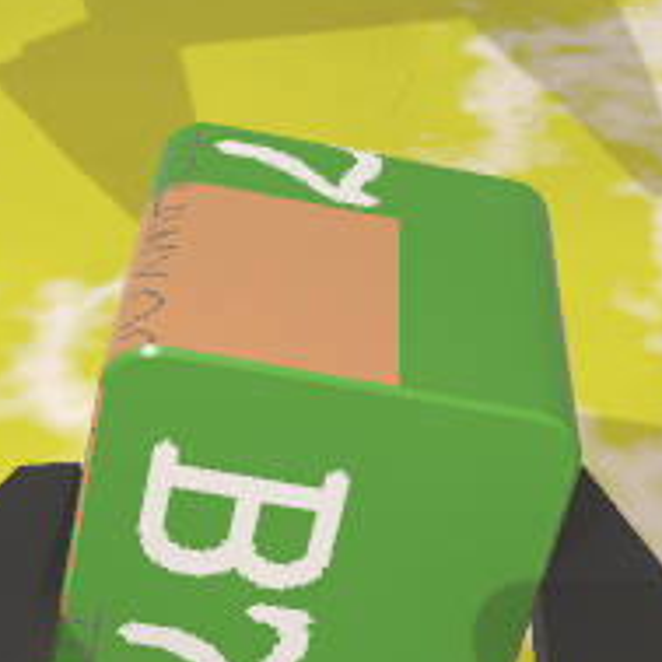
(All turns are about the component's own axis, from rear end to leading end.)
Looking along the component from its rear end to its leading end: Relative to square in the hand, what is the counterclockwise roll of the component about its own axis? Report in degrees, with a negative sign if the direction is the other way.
-12

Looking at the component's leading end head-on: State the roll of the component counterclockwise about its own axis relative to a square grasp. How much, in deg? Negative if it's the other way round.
12

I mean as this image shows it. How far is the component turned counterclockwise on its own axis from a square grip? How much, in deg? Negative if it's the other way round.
-12
